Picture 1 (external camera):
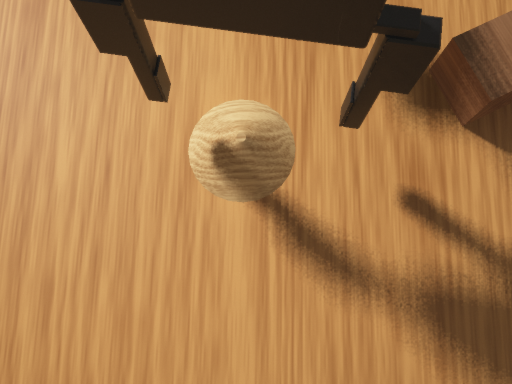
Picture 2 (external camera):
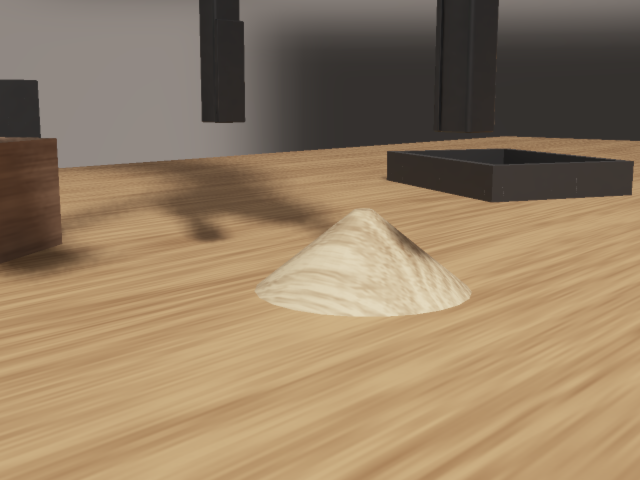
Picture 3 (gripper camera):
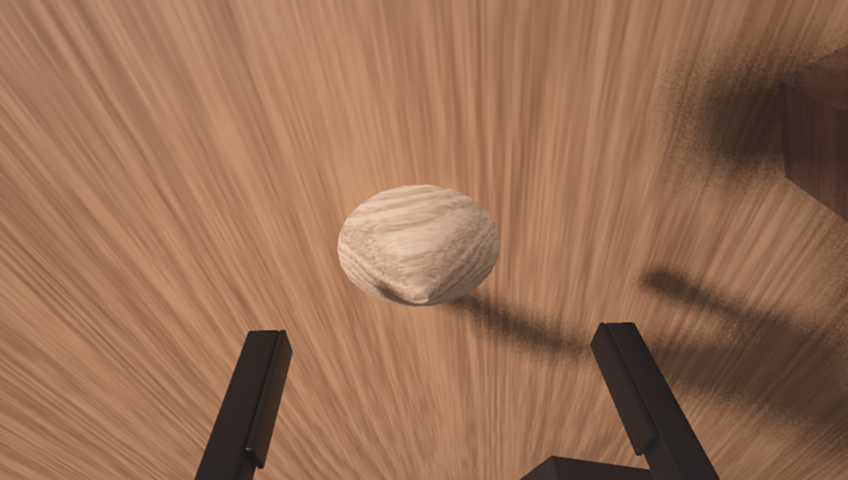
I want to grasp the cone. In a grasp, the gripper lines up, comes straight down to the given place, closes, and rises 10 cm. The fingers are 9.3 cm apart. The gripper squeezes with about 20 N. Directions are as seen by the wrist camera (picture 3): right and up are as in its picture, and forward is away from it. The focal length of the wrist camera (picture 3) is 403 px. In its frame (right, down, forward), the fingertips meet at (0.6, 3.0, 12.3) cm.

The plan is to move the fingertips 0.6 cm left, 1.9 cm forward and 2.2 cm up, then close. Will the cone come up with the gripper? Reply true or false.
false

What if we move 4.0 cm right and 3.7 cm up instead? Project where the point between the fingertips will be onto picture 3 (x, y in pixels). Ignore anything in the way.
(575, 214)
